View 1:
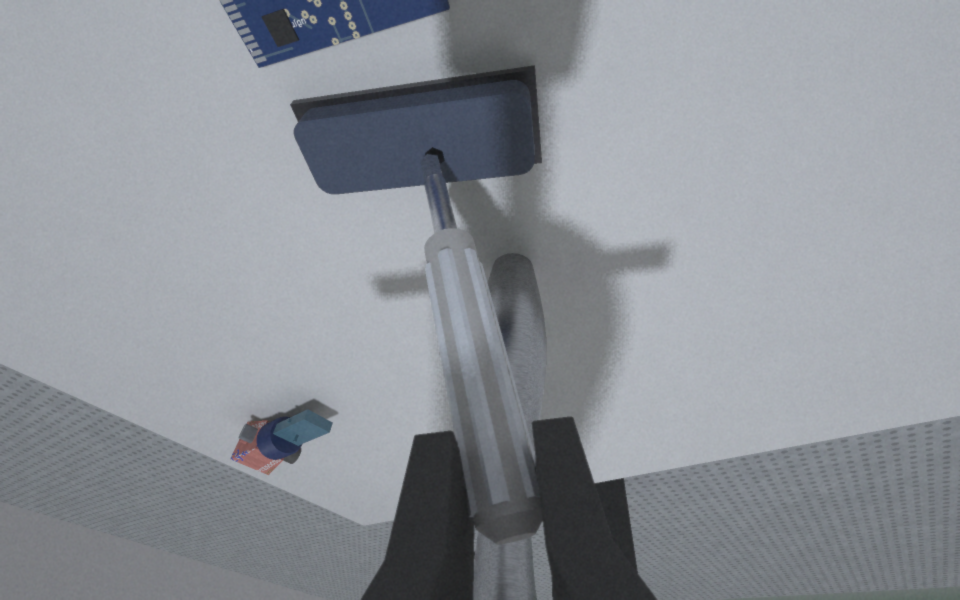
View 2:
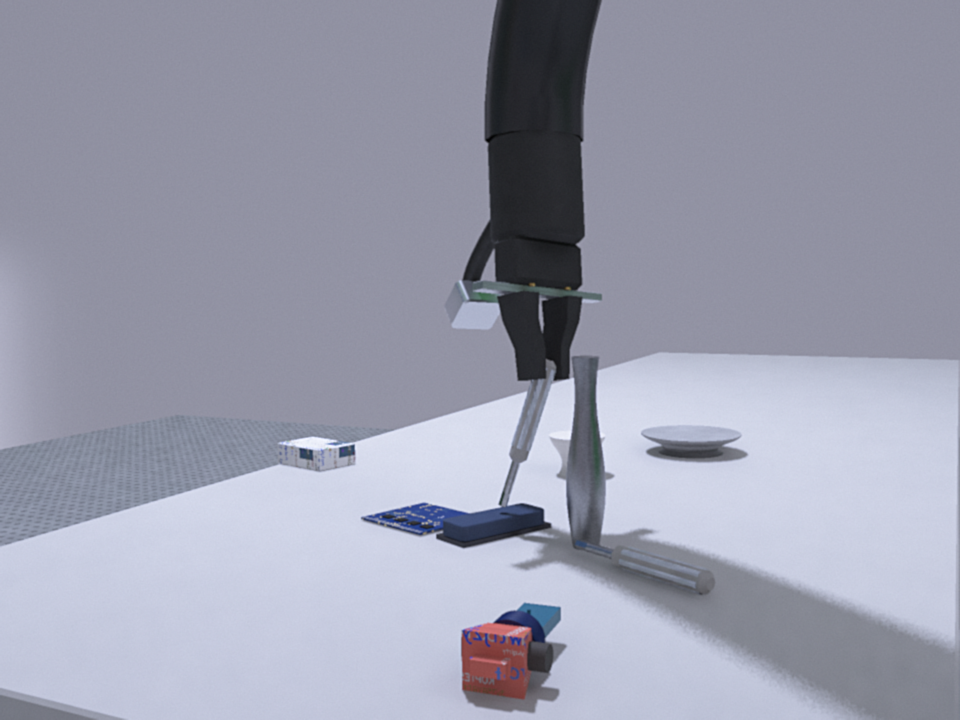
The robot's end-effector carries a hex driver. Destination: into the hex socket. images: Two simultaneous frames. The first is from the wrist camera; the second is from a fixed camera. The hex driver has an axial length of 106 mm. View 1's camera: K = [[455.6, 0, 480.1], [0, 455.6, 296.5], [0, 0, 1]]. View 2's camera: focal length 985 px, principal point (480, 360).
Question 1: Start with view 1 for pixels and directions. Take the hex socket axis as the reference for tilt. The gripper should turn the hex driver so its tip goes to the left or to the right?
So the tip goes to the right.
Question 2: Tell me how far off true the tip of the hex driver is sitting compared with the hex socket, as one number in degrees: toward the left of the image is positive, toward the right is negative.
18°
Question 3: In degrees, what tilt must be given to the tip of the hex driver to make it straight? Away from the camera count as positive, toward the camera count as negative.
+3°
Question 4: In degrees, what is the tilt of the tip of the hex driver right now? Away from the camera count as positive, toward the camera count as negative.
-3°
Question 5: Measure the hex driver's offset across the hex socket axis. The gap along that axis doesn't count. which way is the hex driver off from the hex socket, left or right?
left
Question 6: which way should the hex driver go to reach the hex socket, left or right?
right
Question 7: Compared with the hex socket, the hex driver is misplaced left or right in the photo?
Left
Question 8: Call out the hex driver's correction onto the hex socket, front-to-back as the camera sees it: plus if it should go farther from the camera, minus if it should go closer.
+0.9 mm
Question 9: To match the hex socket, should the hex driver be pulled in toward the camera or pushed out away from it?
Pushed out
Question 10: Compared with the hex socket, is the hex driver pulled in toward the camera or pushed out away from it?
Pulled in
